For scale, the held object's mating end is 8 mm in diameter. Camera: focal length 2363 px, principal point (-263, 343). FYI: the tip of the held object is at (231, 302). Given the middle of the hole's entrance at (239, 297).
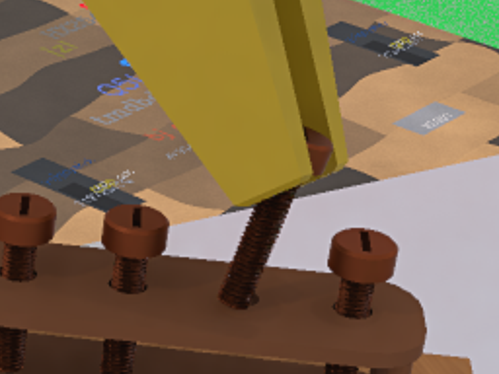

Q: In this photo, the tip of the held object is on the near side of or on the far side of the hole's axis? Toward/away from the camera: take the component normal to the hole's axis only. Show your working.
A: Tip at (231, 302), hole at (239, 297)
Gap along the axis ≈ 1.1 mm
Pushed straight in, it lands at (231, 306)
Its miss has a component of 10.8 px to the near side
Scale that way ≈ 1.99 px/mm
Offset = 10.8 / 1.99 = 5.4 mm
Final answer: Near side

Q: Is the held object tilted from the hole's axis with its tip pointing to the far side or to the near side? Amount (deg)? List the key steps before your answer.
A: If it were straight, the held object would be seen about 62° from end-on
It's seen about 71° from end-on
Its back end leans 71 - 62 = 9° to the far side, so its tip points to the near side
Final answer: 9 degrees to the near side

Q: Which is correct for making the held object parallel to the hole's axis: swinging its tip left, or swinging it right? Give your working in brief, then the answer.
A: Tip at (231, 302)
20 mm back along its center line: (263, 226)
If it were straight, that would be at (244, 226)
The difference has a component of 19.4 px right
At about 4.44 px/mm, that's 19.4 / 4.44 = 4.4 mm
Its back end leans asin(4.4 / 20) = 13° that way, so its tip points left
Final answer: Right
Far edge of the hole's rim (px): (241, 288)
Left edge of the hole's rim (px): (220, 294)
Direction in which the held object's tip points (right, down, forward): [-0.28, 0.87, 0.40]
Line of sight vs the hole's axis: 62 degrees
